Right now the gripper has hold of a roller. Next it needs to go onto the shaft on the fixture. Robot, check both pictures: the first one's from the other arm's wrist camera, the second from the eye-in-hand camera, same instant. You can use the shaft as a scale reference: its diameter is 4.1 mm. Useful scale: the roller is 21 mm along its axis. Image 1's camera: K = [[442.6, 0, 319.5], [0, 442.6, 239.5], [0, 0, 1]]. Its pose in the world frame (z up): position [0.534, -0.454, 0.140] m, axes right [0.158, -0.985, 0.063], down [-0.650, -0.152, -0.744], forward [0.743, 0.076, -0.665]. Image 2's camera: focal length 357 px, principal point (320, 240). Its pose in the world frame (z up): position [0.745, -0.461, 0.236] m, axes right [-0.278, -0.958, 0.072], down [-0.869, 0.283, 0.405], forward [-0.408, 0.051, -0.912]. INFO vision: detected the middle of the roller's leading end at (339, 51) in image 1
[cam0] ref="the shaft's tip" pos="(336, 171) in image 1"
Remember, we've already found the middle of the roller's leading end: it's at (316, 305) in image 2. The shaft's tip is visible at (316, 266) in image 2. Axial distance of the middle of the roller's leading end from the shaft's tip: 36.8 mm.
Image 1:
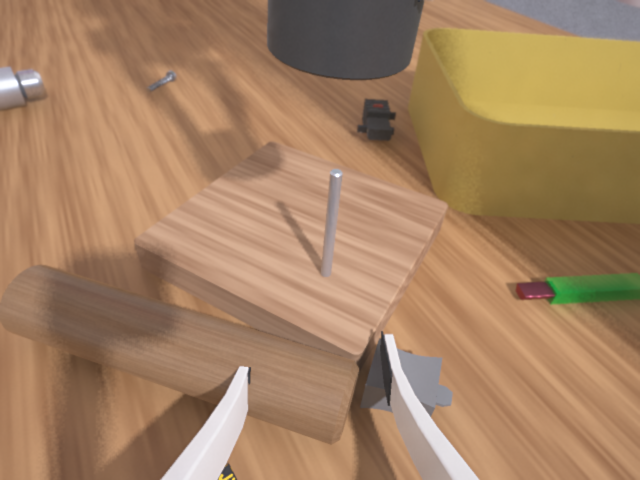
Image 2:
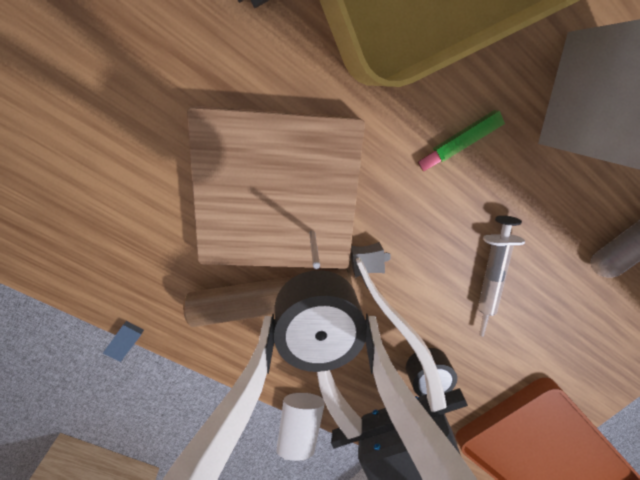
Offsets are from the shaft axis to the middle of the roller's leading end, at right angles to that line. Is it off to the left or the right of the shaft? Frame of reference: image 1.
left
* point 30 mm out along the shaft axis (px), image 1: (346, 78)
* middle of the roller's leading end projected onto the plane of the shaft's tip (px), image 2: (312, 267)
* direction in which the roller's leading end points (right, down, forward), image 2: [-0.10, -0.40, 0.91]
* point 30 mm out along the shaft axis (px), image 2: (320, 295)
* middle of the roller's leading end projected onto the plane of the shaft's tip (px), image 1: (328, 170)
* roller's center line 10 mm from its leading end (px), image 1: (343, 10)

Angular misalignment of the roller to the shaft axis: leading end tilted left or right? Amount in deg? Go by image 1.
2 deg left

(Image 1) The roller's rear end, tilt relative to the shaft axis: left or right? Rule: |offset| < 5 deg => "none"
none
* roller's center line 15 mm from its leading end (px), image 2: (319, 326)

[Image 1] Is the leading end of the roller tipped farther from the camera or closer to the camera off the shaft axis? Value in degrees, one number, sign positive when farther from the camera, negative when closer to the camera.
0

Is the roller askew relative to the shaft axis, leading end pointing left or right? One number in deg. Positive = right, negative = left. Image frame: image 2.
-2

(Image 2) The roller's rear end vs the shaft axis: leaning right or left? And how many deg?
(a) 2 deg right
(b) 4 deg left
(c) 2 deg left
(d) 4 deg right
a

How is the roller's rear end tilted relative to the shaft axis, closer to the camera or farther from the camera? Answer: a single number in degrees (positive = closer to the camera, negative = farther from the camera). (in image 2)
0
